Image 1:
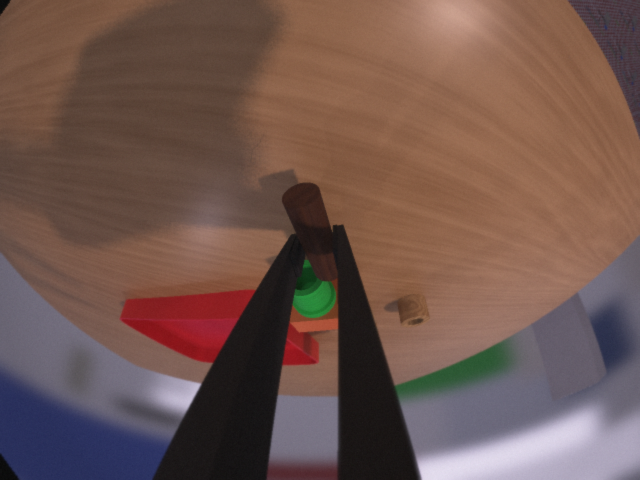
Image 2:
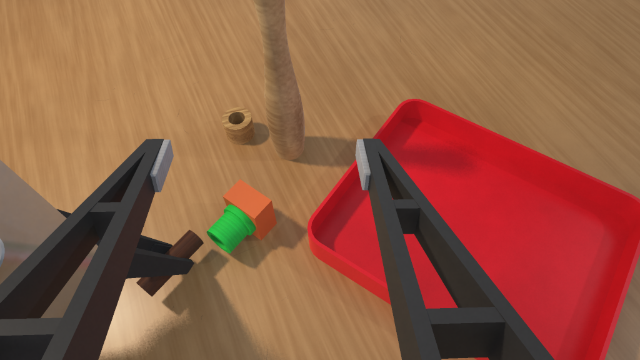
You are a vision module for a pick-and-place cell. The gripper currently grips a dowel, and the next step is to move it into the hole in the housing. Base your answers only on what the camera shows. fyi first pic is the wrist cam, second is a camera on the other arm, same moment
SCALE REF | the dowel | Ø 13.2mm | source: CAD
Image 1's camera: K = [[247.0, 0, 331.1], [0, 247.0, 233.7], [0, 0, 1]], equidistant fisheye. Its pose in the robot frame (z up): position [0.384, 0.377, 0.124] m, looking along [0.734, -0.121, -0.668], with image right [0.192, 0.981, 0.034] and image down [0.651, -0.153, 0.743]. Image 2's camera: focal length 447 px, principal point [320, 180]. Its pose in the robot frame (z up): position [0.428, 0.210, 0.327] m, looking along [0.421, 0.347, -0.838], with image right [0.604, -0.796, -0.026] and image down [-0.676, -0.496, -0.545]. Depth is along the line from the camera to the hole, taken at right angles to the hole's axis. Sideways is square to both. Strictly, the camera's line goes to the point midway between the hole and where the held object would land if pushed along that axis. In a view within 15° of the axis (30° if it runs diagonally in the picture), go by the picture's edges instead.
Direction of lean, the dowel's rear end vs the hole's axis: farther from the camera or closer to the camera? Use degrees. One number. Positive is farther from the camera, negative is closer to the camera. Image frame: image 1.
0
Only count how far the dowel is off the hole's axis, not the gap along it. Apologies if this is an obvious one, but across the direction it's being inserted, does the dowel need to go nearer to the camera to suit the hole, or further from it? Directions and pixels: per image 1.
further
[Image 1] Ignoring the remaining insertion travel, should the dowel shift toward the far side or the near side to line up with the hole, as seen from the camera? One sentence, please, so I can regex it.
It should shift toward the far side.
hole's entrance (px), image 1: [303, 277]
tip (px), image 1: [328, 269]
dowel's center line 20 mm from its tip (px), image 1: [318, 242]
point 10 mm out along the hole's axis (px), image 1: [297, 266]
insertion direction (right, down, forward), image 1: [0.19, 0.65, 0.73]
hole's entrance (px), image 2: [218, 242]
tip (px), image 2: [196, 236]
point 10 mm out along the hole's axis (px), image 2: [207, 253]
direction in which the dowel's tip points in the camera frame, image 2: [0.60, -0.68, 0.42]
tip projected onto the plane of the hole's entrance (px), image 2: [202, 229]
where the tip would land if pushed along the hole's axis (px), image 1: [331, 276]
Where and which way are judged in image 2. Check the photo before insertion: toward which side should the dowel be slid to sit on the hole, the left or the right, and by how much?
The right, 13.2 mm
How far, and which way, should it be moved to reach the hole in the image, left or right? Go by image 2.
13.2 mm right
